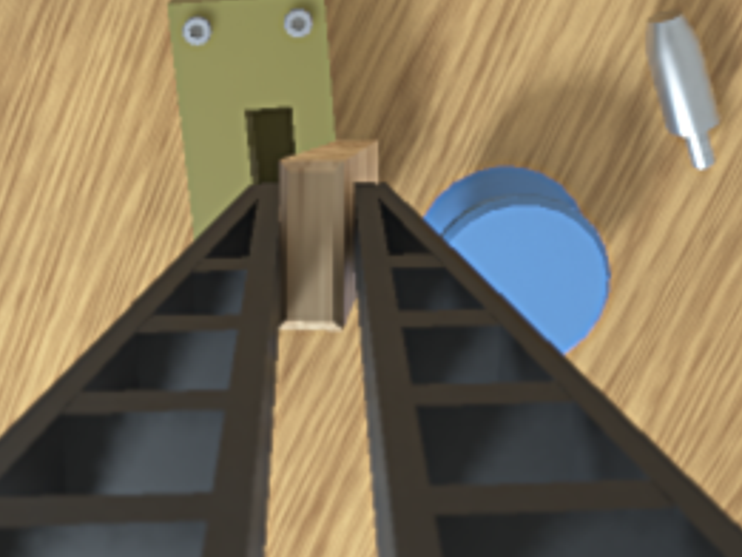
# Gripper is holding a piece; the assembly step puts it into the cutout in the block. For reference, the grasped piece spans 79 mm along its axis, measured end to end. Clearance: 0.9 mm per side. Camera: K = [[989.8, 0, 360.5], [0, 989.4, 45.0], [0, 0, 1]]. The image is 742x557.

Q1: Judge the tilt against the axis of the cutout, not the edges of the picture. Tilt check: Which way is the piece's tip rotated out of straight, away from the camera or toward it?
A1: The tip is rotated 17° away from the camera.
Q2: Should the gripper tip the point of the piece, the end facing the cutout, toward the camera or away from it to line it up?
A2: Toward the camera
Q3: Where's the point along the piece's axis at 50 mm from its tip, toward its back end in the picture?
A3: (333, 219)
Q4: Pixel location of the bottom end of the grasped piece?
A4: (357, 191)
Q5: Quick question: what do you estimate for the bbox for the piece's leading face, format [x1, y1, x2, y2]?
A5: [343, 145, 372, 236]
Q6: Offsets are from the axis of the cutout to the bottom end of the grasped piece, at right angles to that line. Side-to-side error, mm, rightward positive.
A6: 17.1 mm
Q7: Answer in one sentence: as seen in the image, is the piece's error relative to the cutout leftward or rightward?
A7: Its error is rightward.
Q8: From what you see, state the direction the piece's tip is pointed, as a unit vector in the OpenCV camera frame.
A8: [0.07, 0.06, 1.00]
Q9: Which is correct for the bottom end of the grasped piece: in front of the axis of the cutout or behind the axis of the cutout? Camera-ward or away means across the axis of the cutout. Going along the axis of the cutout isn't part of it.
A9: behind
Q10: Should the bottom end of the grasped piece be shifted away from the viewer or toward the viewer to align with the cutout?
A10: toward
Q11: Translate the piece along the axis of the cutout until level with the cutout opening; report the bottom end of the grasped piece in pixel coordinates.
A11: (355, 173)
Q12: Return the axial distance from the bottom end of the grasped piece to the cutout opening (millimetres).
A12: 9.7 mm
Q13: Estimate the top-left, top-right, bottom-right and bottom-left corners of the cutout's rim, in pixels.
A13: (244, 109), (291, 106), (300, 206), (254, 210)
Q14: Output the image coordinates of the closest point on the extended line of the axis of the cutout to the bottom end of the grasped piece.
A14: (271, 175)
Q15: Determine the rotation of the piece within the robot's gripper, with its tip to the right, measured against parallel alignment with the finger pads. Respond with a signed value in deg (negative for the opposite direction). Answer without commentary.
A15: 6
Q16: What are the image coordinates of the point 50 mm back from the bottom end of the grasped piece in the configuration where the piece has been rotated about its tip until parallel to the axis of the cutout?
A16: (374, 315)
